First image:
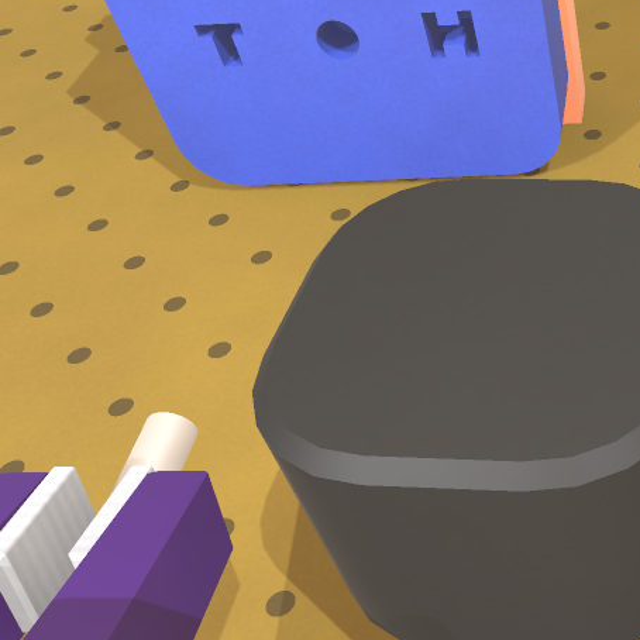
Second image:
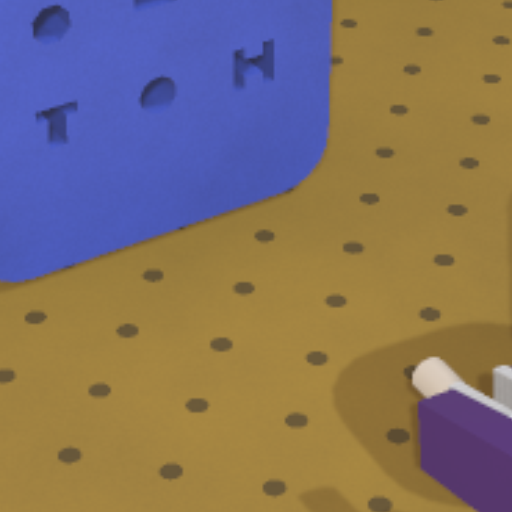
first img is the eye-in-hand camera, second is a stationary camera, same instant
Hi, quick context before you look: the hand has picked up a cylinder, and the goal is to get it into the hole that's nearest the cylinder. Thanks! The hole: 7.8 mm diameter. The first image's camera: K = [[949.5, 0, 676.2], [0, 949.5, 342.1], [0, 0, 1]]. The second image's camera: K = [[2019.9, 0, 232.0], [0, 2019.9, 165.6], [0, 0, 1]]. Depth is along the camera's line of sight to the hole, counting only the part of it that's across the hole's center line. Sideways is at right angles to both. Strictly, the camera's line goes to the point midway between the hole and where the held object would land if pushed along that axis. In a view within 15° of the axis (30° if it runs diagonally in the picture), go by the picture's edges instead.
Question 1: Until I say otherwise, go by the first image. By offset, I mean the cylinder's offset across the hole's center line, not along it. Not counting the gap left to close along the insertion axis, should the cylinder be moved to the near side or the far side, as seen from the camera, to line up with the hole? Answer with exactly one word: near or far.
near
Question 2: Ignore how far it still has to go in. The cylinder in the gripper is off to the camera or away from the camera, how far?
Away from the camera, 5 mm.
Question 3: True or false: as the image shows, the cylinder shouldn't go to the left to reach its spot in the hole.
False
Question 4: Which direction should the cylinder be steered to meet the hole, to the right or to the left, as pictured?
It should be steered to the left.
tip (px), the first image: (172, 426)
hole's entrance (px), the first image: (337, 40)
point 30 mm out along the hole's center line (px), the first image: (293, 130)
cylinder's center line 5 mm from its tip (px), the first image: (157, 460)
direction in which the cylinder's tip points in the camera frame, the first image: [0.01, -0.74, 0.67]
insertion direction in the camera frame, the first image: [-0.01, -0.71, 0.70]
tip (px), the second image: (427, 372)
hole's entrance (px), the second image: (158, 95)
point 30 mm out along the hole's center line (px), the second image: (242, 170)
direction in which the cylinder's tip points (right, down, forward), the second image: [-0.50, -0.50, 0.71]
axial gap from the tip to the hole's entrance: 87 mm
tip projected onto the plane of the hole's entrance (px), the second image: (152, 123)
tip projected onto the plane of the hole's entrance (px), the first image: (339, 68)
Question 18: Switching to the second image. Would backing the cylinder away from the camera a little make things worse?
Yes
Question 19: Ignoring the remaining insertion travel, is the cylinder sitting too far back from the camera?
Yes.
